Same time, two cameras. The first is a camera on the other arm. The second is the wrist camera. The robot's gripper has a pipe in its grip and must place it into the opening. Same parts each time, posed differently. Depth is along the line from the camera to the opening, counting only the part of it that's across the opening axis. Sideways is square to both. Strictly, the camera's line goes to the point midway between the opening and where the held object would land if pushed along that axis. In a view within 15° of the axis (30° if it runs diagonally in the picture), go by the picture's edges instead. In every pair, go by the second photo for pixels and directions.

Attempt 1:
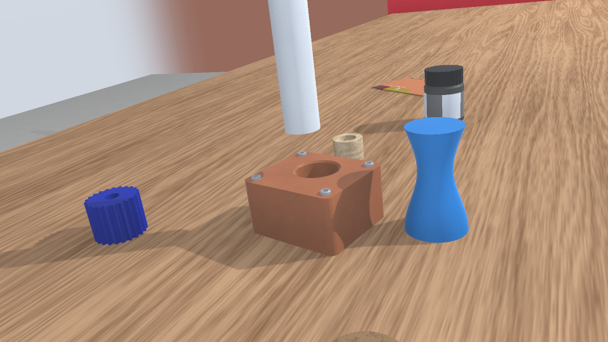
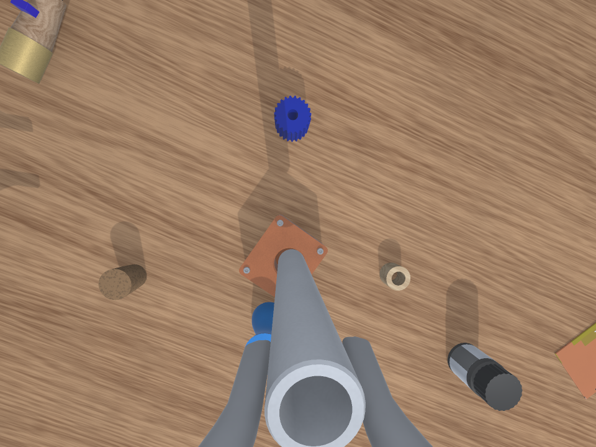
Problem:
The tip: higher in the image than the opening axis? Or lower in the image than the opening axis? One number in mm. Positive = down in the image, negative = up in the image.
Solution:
-5.3

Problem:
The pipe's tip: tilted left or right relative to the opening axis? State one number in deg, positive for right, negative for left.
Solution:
0

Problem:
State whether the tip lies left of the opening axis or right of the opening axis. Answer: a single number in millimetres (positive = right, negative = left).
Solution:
1.3

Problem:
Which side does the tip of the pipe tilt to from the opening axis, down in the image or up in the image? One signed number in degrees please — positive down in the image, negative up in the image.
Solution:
0

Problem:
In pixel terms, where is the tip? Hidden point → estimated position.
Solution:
[291, 262]

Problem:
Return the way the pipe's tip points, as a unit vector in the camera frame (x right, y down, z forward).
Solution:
[-0.06, -0.05, 1.00]

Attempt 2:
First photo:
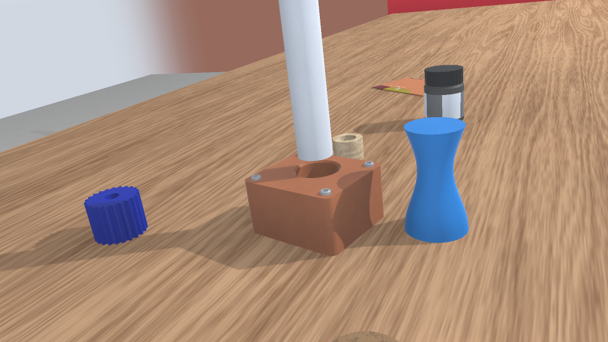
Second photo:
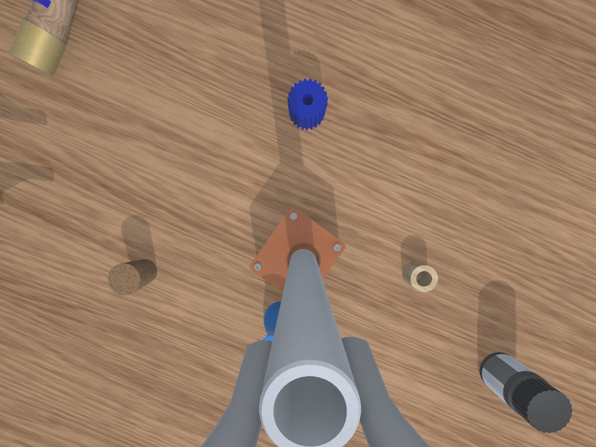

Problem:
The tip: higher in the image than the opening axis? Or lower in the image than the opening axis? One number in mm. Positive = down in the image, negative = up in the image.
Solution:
0.0

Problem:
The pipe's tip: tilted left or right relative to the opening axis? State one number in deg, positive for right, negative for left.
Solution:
0

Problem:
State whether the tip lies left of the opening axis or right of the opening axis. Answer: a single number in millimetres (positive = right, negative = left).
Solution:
0.0

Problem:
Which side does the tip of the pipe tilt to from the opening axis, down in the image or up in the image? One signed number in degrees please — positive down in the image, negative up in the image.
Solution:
0

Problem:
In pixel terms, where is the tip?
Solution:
[303, 262]

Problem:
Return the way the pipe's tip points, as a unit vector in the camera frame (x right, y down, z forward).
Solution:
[0.01, -0.05, 1.00]

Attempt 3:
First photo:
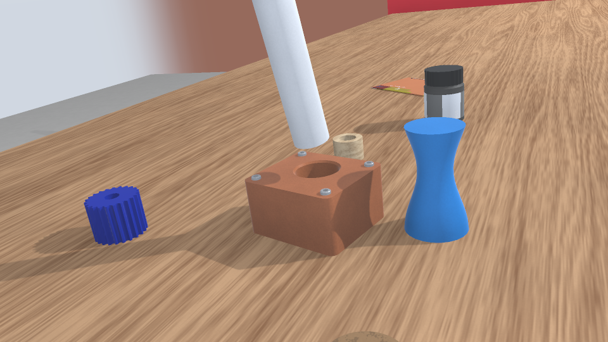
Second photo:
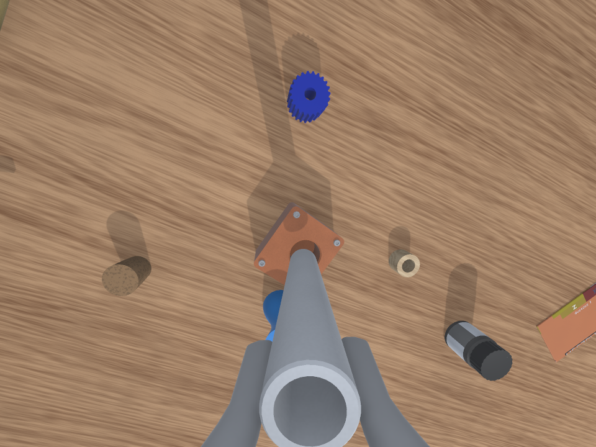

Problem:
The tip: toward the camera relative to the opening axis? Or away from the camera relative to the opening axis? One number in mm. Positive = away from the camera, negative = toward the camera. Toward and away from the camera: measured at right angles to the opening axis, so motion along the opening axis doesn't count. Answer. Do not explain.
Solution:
-2.4

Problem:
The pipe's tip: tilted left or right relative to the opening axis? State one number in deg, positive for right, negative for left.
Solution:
4

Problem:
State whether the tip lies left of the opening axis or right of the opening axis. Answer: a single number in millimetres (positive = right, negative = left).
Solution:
-3.4

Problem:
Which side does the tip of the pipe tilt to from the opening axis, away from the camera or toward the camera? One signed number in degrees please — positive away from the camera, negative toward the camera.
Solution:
10

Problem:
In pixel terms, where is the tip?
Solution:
[303, 262]

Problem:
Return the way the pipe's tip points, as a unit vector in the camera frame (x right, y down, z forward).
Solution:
[0.01, -0.05, 1.00]
